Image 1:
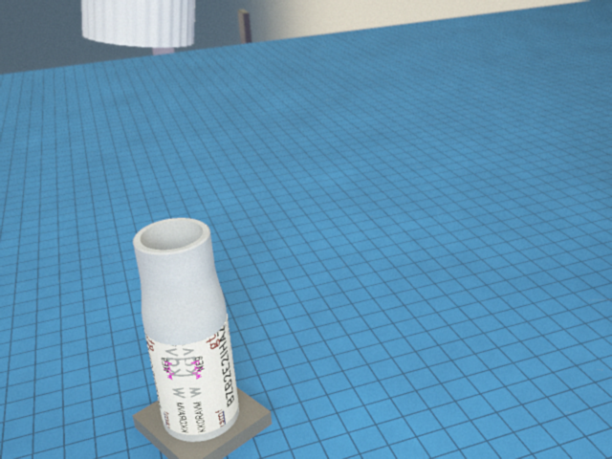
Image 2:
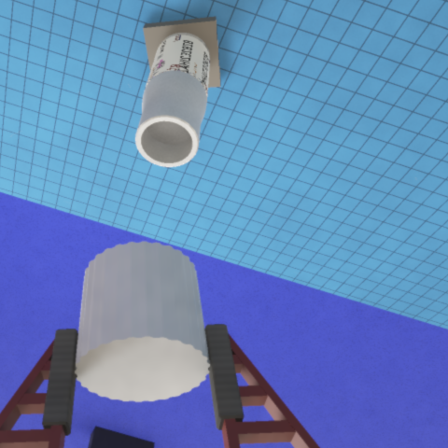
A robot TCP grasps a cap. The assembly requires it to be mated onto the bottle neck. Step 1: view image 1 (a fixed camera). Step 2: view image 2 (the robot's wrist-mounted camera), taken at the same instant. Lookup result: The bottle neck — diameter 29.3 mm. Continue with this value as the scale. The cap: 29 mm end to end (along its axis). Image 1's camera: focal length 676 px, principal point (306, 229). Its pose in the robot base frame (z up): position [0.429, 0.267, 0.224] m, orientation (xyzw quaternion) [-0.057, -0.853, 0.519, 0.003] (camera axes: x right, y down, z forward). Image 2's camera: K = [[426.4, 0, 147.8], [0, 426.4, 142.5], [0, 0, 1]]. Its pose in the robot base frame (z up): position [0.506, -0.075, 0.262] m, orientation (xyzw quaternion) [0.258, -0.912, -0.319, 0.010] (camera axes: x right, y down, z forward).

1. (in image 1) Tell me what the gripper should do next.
Tilt the cap's tail end 9.8° left and 3.3° closer to the camera, pivoting on its leading end. Then guide it straight on.
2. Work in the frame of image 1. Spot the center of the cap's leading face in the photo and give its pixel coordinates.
(139, 38)
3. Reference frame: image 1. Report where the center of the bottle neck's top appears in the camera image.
(171, 234)
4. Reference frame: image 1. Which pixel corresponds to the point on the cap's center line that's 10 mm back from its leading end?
(139, 7)
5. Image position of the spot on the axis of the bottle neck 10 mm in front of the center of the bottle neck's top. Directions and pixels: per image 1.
(167, 211)
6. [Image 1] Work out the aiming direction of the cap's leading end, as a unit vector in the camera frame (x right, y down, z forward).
[-0.10, 0.92, 0.37]
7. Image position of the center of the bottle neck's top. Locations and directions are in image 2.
(166, 143)
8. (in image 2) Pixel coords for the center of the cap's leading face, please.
(140, 278)
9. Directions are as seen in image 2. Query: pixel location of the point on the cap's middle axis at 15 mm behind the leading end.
(141, 322)
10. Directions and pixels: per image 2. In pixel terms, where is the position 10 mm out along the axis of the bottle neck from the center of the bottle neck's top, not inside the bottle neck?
(164, 156)
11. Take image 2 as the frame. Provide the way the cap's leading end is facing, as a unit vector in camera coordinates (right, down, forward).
[-0.03, -0.60, 0.80]
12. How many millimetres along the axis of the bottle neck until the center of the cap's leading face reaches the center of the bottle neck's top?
74 mm
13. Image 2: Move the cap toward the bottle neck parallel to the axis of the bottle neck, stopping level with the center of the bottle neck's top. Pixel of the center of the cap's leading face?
(166, 142)
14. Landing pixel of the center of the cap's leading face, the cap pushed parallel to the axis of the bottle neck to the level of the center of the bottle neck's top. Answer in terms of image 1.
(171, 234)
